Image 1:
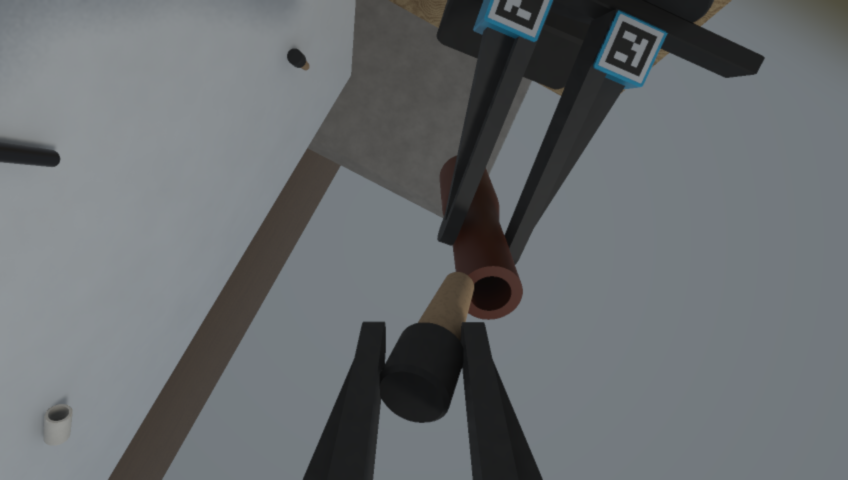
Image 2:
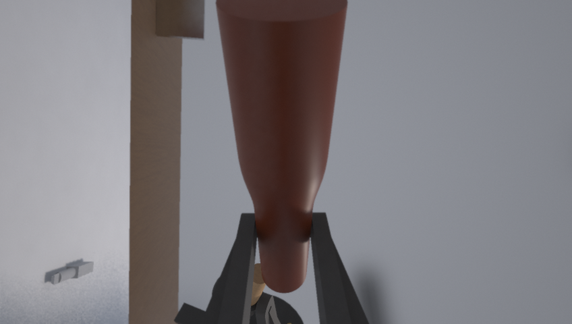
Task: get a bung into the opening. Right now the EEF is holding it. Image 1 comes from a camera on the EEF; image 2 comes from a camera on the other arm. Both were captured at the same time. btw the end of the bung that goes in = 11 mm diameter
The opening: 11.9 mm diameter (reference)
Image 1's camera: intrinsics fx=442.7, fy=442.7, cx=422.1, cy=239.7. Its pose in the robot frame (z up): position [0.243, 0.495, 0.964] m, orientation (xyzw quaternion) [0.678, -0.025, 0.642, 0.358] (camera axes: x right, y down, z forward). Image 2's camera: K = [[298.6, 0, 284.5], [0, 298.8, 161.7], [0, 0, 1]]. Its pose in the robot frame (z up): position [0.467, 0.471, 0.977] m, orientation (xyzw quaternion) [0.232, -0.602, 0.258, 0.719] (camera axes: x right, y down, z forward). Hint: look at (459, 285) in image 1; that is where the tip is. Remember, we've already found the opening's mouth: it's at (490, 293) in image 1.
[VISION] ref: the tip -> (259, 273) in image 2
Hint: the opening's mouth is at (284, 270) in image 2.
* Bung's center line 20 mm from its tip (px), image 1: (440, 328)
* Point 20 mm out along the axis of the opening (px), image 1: (501, 339)
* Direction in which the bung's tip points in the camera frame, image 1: [0.29, -0.44, 0.85]
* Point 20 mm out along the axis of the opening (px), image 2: (284, 292)
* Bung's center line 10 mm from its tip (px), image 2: (254, 281)
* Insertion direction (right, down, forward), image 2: [0.00, -0.73, -0.68]
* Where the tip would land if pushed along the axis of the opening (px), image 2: (259, 271)
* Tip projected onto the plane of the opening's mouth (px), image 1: (458, 282)

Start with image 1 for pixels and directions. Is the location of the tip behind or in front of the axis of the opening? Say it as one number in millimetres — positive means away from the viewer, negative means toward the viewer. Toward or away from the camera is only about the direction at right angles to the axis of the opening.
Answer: -5.6

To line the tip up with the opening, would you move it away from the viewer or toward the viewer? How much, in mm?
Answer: 5.6 mm away

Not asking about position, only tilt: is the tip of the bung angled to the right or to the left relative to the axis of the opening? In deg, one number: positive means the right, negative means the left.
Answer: 16.6

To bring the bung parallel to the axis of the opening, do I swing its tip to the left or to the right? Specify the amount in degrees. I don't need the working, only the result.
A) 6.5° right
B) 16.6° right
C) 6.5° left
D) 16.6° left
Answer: D

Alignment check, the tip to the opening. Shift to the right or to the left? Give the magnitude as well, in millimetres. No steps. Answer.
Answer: 8.3 mm right

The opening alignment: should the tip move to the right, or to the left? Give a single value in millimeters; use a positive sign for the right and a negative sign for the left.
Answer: 8.3

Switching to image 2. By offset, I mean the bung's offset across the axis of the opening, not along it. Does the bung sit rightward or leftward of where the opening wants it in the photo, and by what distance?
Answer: Leftward, 10.0 mm
